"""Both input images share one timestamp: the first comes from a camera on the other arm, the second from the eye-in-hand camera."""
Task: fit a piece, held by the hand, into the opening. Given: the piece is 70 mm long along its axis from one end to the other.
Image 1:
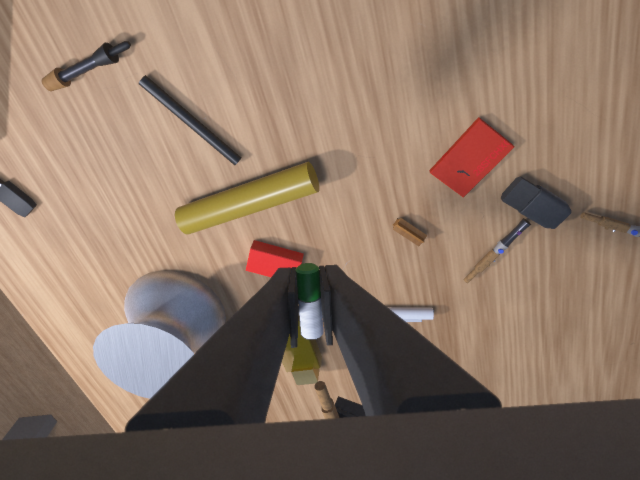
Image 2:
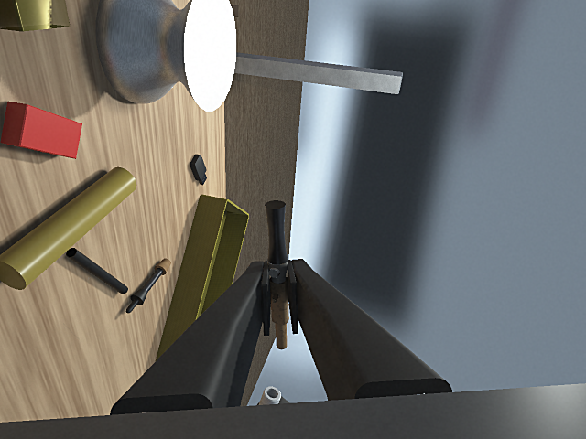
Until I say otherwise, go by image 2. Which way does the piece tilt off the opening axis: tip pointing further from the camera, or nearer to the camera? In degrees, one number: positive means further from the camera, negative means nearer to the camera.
7
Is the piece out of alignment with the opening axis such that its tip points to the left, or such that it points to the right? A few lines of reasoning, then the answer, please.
Tip at [281, 345]
50 mm back along its center line: [277, 251]
If it were straight, that would be at [316, 252]
The difference has a component of 36.3 px to the left
At about 2.48 px/mm, that's 36.3 / 2.48 = 14.6 mm
Its tail end leans asin(14.6 / 50) = 17° that way, so its tip points to the right
Final answer: Right
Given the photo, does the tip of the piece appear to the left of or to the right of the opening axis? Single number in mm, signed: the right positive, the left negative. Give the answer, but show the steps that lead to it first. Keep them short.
Tip at [281, 345], opening at [272, 393]
Gap along the axis ≈ 28.7 mm
Pushed straight in, it lands at [265, 390]
Its miss has a component of 7.8 px to the left
Scale that way ≈ 2.09 px/mm
Offset = 7.8 / 2.09 = 3.7 mm
Final answer: -3.7
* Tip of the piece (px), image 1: [319, 385]
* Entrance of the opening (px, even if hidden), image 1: [312, 333]
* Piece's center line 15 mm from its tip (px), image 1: [327, 405]
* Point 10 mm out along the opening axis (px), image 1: [314, 354]
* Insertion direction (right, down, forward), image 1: [-0.06, -0.93, -0.36]
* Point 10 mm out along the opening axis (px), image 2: [278, 378]
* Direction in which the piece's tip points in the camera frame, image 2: [0.02, 0.90, 0.44]
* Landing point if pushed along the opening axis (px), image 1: [315, 328]
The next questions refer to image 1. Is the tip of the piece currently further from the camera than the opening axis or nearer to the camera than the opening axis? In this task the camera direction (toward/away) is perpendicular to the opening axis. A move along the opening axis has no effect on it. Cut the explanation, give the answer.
Further
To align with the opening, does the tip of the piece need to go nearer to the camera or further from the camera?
Nearer
